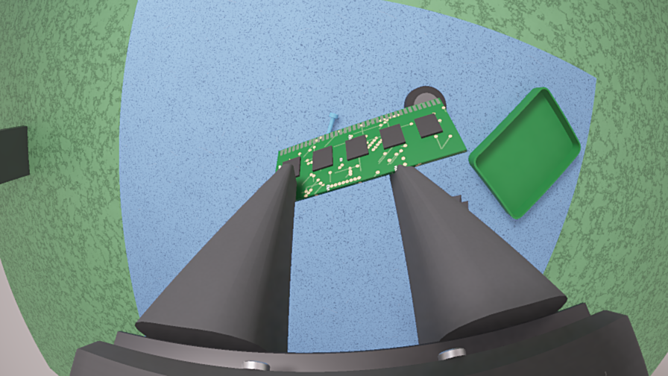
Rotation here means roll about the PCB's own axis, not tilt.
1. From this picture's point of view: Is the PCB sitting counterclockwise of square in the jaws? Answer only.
Yes

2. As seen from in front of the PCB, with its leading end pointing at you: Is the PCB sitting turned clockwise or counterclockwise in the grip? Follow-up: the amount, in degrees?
Clockwise, 18°
